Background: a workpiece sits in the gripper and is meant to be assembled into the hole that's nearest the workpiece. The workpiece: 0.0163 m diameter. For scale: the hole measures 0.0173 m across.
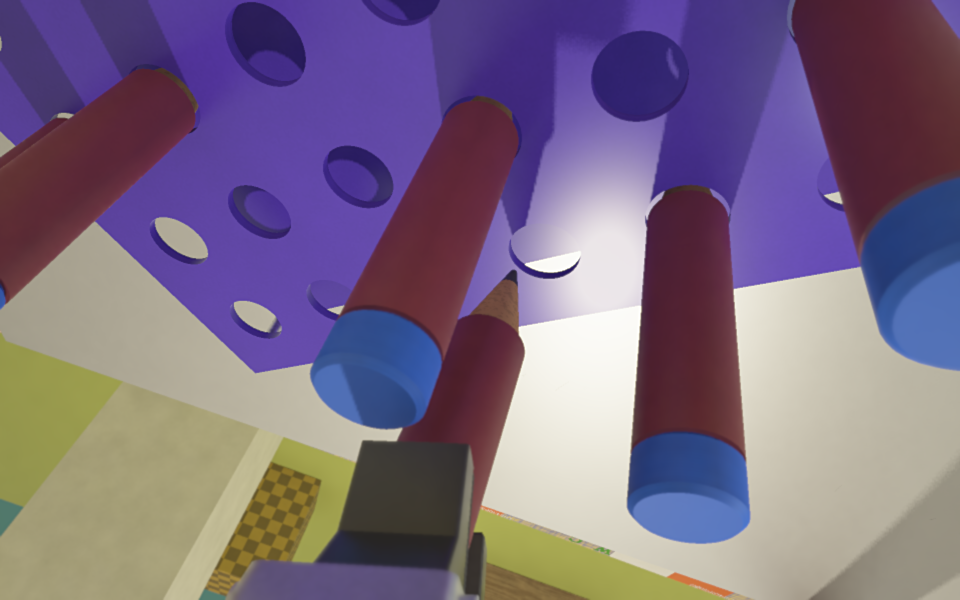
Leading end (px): (513, 272)
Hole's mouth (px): (544, 252)
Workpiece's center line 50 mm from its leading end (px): (455, 425)
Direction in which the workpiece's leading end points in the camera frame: [0.24, -0.57, 0.79]
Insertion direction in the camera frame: [0.23, -0.70, 0.68]
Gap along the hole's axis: 5.3 mm
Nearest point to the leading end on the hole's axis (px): (540, 267)
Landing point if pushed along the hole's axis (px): (518, 257)
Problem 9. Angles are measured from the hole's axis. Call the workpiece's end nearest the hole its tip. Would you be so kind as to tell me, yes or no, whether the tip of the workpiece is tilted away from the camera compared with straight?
Yes
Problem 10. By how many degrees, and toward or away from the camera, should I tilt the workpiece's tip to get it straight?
9.8 degrees, toward the camera.
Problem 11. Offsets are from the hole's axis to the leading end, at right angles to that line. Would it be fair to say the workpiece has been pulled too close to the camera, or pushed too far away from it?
pushed
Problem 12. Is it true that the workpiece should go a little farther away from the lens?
No
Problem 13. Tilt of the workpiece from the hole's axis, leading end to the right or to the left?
Right
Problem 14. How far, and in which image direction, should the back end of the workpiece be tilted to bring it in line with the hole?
2.5° to the right
